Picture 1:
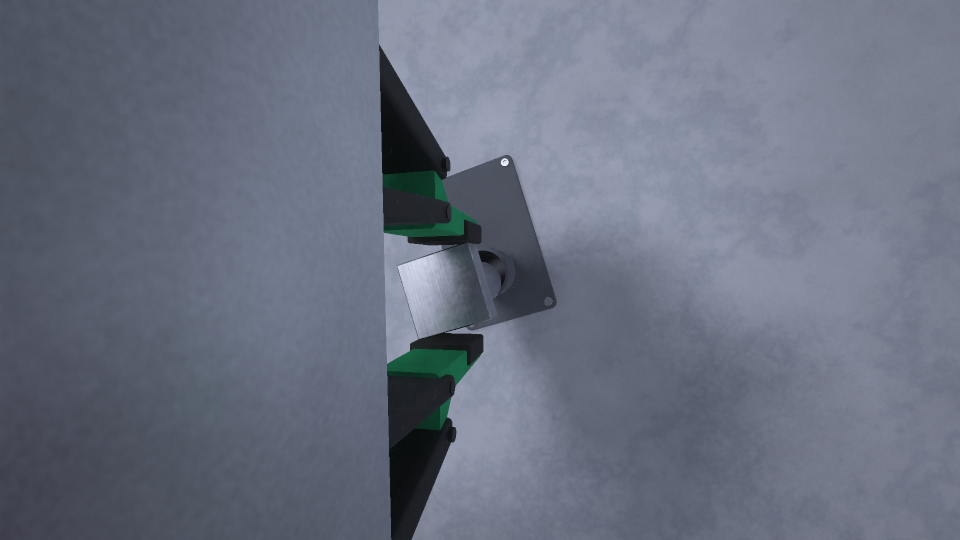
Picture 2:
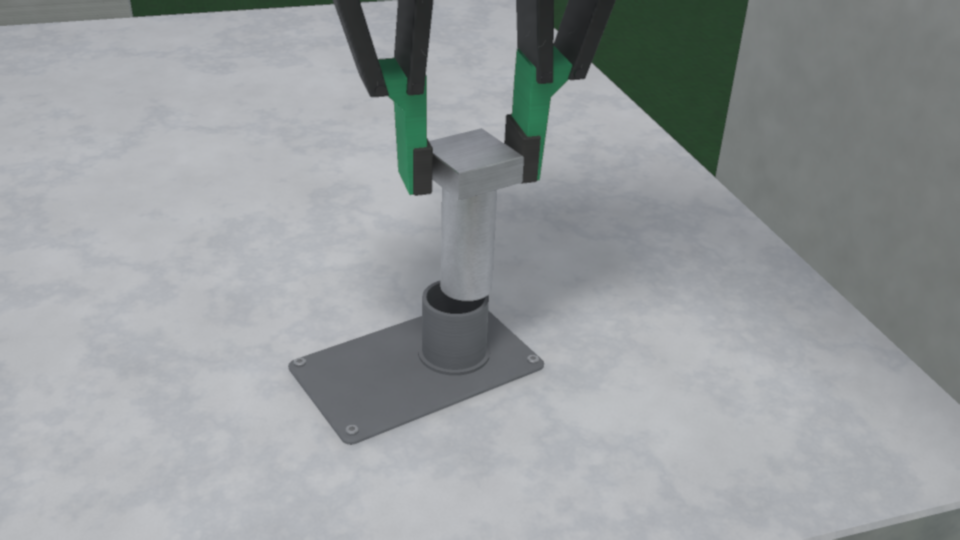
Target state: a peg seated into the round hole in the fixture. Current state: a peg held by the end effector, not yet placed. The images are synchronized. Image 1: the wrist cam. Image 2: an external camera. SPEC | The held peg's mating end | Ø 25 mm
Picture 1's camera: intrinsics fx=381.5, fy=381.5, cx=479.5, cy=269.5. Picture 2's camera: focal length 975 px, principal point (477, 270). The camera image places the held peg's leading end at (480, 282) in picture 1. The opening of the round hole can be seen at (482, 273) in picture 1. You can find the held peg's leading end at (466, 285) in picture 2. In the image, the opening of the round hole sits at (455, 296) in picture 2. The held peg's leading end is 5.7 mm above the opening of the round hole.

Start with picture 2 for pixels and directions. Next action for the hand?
Move the peg 5 mm to the left and 1 mm nearer to the camera. Then slide it straight in.
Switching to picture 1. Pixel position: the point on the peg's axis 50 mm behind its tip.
(457, 288)
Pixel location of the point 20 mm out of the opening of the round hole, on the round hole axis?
(475, 274)
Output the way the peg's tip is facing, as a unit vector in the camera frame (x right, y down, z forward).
[0.22, -0.02, 0.98]
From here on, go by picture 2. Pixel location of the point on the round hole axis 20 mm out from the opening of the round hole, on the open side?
(456, 262)
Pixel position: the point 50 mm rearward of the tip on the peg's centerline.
(469, 194)
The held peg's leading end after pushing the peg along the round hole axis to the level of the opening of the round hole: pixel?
(466, 295)
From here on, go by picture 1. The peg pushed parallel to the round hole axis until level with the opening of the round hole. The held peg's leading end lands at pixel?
(482, 282)
